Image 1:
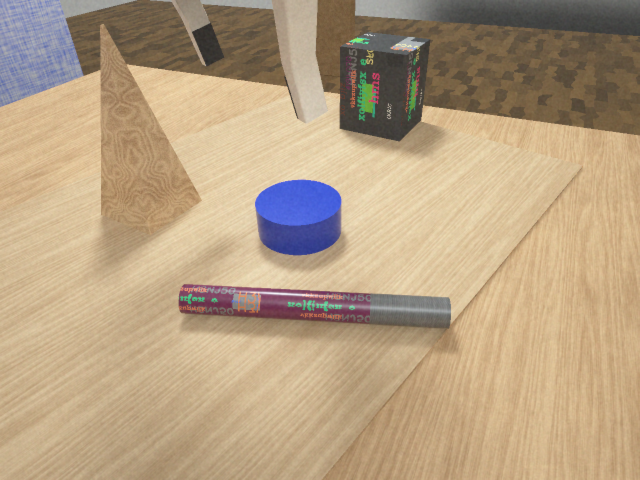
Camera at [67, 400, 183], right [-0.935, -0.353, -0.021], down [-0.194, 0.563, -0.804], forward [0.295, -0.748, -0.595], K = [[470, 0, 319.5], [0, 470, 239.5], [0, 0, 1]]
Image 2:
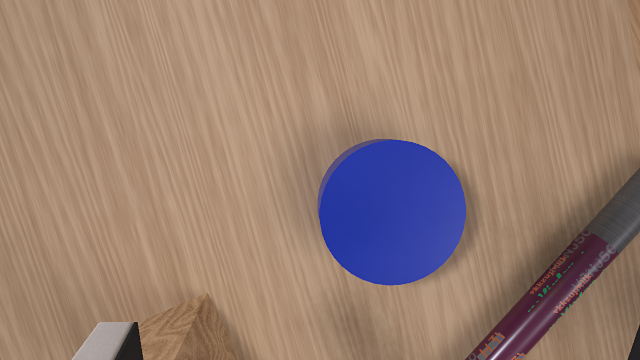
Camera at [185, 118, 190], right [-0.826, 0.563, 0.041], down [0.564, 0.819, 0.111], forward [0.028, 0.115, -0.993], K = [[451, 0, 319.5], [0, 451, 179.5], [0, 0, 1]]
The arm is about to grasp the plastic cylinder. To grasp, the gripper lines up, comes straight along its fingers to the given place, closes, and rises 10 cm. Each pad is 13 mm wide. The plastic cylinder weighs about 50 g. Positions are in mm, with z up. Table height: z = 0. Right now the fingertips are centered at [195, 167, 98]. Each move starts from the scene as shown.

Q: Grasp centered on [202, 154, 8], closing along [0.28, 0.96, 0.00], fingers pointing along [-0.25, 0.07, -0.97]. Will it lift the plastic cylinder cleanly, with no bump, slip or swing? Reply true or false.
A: false

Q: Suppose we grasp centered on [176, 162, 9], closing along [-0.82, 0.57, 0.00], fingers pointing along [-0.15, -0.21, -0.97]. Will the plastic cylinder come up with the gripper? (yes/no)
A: yes

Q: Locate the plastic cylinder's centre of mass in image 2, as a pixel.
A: [387, 208]
